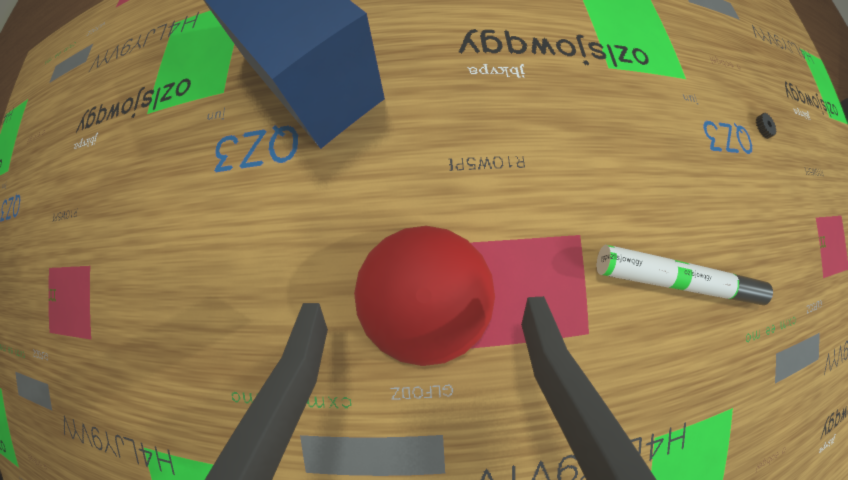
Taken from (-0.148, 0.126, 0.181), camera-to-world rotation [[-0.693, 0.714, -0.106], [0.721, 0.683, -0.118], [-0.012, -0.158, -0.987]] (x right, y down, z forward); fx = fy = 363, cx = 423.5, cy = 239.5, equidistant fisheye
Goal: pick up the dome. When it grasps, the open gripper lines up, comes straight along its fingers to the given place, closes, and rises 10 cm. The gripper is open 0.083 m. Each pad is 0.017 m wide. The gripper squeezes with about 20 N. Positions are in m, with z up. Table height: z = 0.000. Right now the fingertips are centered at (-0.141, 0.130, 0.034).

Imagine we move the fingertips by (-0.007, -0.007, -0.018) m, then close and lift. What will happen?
It's held firmly, and lifts cleanly.
